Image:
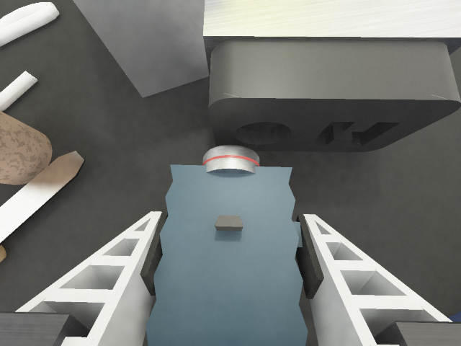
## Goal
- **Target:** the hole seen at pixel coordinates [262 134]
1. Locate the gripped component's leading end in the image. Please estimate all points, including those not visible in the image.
(231, 158)

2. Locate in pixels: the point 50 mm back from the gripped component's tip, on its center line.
(227, 287)

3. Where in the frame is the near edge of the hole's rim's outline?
(264, 121)

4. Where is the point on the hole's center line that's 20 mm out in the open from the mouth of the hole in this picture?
(263, 178)

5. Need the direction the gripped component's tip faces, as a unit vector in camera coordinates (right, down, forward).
[0.03, -0.92, 0.39]

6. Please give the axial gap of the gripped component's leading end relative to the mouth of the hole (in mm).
10.9 mm

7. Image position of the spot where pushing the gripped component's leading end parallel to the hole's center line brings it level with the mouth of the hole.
(231, 135)

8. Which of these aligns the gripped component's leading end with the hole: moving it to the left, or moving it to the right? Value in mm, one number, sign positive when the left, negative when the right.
-13.6

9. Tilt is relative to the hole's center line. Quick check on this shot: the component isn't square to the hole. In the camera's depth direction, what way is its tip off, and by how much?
Away from the camera, 10°

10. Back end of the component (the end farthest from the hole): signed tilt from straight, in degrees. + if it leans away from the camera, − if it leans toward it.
-10°

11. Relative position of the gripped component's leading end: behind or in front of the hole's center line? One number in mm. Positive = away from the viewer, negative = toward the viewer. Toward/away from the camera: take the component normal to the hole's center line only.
0.1

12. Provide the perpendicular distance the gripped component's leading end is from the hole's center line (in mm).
13.6 mm
